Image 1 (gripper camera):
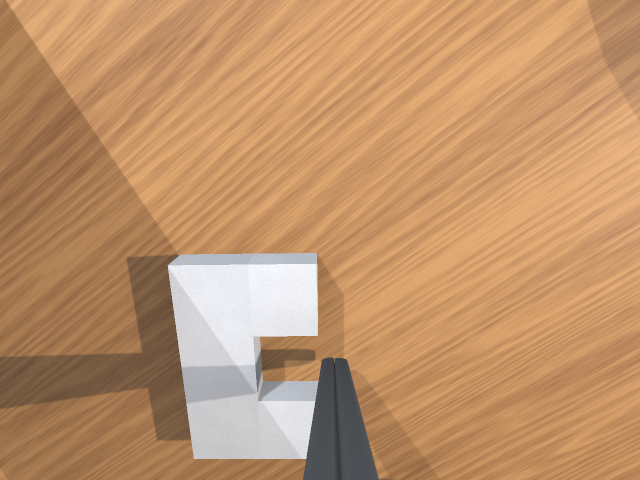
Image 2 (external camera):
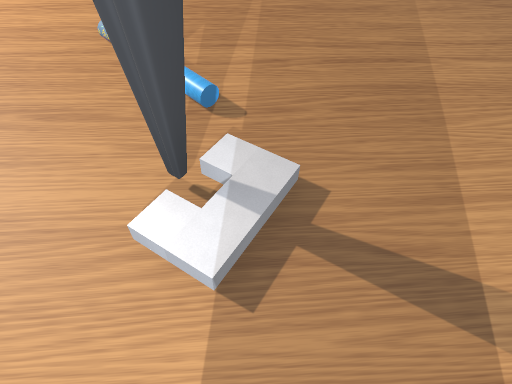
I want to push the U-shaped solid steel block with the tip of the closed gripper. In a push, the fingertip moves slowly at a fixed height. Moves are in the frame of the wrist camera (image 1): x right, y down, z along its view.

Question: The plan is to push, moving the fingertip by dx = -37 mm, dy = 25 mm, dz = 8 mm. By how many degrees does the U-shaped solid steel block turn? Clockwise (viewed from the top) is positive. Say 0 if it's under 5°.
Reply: 33

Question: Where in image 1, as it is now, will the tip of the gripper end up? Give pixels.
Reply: (236, 422)
